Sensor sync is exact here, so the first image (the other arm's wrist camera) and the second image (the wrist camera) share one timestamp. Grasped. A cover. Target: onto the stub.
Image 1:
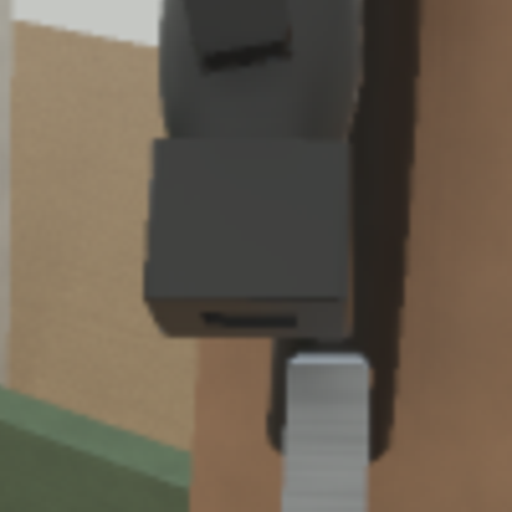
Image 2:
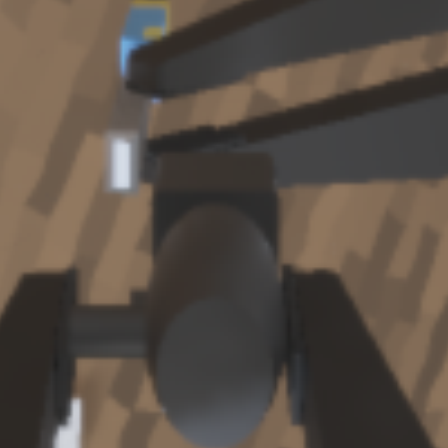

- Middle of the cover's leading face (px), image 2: [215, 222]
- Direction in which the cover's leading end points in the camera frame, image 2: [0.02, -0.17, 0.99]
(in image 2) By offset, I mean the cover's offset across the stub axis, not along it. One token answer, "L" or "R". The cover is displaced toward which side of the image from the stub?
R
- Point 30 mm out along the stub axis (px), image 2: [107, 236]
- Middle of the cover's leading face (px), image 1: [250, 320]
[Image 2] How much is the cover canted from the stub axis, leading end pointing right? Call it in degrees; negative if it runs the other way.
+1
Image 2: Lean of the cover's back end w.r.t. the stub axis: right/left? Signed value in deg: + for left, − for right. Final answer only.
+1
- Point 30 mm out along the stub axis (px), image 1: [338, 111]
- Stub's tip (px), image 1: [330, 358]
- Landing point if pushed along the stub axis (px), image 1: [249, 329]
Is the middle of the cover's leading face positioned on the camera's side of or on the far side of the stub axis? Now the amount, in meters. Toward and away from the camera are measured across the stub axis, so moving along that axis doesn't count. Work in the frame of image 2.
0.0072 m to the far side
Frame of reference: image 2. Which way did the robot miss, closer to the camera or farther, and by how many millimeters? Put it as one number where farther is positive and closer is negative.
+7.2 mm
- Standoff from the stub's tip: 0.0010 m
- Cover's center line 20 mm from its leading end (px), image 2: [215, 276]
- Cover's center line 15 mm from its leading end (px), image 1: [255, 186]
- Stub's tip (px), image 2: [122, 165]
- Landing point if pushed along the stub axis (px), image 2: [215, 220]
